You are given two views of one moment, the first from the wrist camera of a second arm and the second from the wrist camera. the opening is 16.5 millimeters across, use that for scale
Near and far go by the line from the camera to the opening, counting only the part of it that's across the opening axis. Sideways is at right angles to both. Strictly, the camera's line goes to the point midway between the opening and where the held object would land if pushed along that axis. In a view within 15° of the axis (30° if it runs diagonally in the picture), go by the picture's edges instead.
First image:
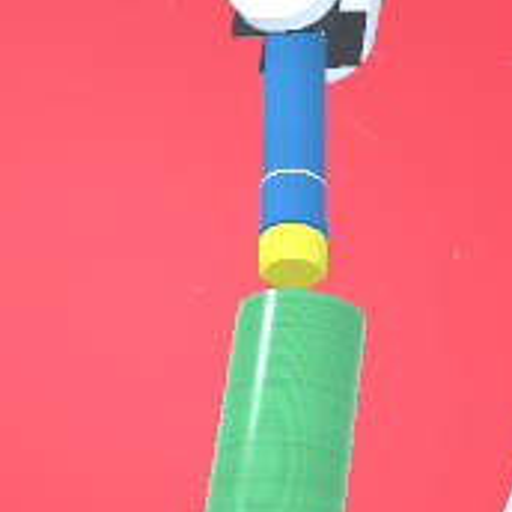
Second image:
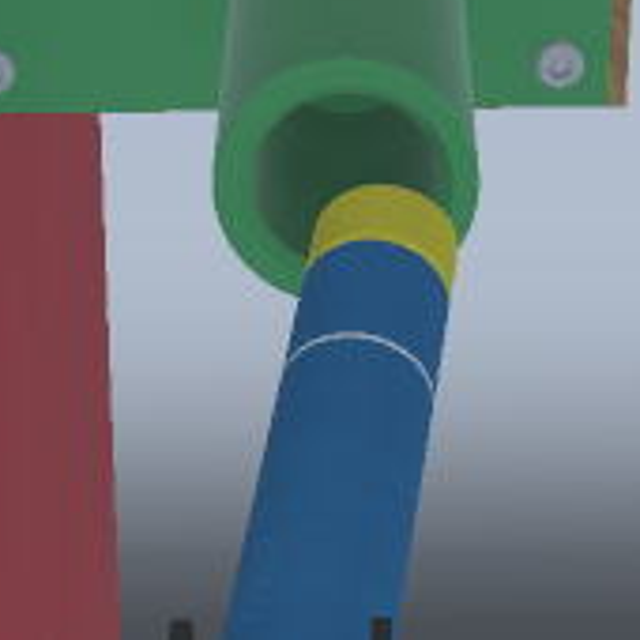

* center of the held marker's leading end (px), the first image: (293, 273)
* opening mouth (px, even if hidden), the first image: (303, 313)
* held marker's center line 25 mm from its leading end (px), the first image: (294, 176)
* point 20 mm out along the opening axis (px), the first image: (315, 224)
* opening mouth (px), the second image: (345, 188)
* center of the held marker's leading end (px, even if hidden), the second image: (386, 238)
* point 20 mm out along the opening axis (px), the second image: (345, 292)
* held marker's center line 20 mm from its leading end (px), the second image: (358, 385)
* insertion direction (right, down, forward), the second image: [0.02, -0.57, 0.82]
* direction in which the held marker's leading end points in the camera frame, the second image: [0.14, -0.70, 0.70]
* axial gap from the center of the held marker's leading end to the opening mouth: 7.1 mm
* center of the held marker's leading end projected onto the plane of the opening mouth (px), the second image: (386, 203)
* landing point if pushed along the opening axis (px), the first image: (288, 306)

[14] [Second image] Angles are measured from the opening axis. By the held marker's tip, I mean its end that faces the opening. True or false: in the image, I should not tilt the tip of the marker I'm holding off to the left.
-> False

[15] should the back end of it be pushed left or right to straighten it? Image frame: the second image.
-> right

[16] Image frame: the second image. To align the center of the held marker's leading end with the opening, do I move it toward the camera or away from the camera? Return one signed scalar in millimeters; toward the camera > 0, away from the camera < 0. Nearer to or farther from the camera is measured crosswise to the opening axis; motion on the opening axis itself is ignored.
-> 1.5

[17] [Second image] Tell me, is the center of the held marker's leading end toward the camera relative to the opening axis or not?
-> no

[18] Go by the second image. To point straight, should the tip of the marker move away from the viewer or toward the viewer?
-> away

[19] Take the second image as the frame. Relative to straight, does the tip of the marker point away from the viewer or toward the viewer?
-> toward

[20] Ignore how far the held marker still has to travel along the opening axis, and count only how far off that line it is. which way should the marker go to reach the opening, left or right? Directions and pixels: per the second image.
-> left

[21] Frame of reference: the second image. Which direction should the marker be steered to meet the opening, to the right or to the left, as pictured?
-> It should be steered to the left.

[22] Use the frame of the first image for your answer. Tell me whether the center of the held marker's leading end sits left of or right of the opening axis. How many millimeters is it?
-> 2.9 mm left

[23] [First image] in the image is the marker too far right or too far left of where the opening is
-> too far left
